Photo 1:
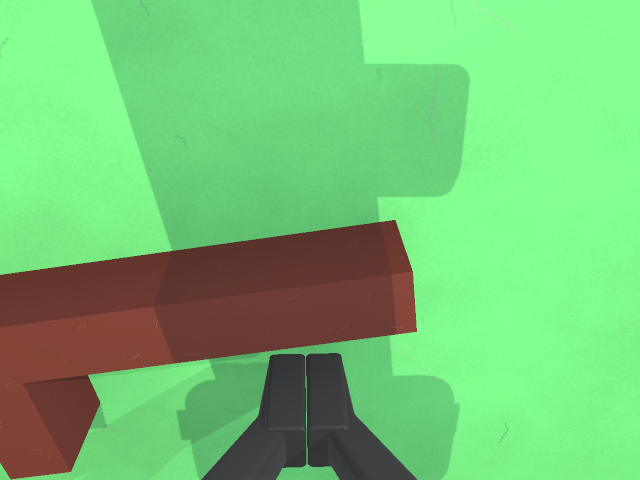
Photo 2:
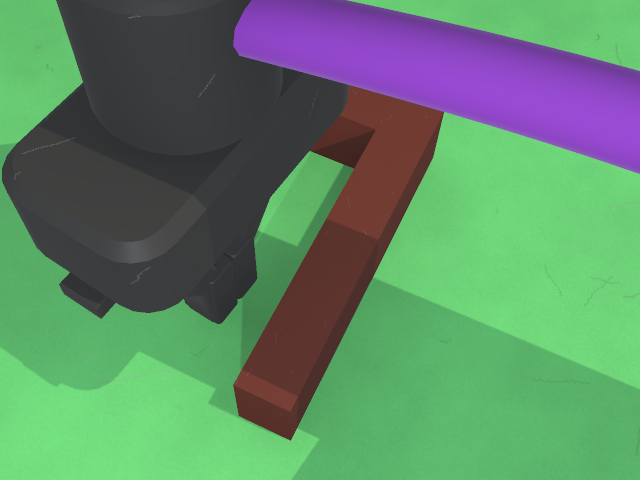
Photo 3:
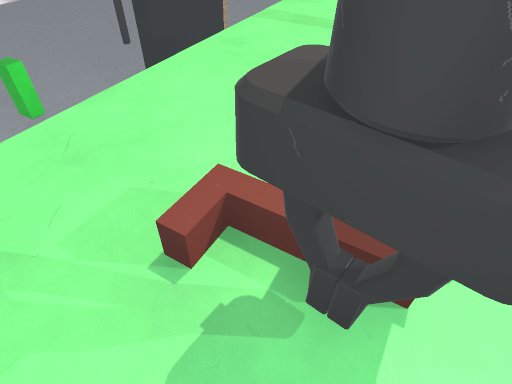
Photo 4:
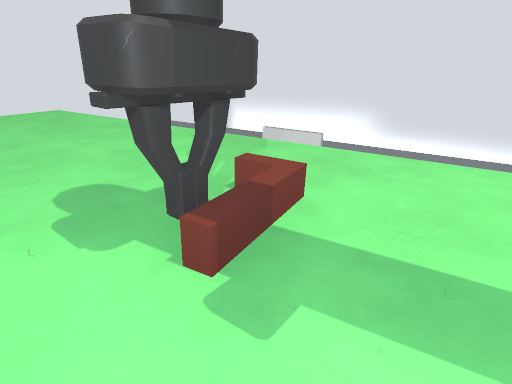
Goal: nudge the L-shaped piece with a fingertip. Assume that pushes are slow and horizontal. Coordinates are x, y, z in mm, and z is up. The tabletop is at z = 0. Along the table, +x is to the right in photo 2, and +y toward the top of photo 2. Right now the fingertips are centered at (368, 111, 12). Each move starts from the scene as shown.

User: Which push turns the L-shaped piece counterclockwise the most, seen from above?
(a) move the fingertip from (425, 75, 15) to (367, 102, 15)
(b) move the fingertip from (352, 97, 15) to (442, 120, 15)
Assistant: (b)

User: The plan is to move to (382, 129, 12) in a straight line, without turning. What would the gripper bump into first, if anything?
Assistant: Nothing

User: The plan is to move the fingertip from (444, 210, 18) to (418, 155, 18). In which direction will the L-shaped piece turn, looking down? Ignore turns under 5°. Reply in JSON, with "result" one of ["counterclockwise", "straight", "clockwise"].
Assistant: {"result": "straight"}

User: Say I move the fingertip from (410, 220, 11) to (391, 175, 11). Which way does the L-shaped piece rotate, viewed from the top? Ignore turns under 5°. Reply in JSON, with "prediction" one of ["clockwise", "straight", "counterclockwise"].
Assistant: {"prediction": "counterclockwise"}

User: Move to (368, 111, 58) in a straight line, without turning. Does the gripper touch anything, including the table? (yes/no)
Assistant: no

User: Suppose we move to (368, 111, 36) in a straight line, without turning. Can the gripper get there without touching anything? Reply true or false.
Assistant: true

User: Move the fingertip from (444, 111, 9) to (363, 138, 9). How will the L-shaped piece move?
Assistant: It slides, and turns clockwise by about 45° (seen from above).

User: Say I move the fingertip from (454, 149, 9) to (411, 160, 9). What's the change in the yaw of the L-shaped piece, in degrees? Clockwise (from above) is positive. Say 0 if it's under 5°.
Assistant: -24

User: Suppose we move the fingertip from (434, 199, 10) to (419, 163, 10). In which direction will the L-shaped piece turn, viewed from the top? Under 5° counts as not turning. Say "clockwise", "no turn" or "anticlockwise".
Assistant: no turn
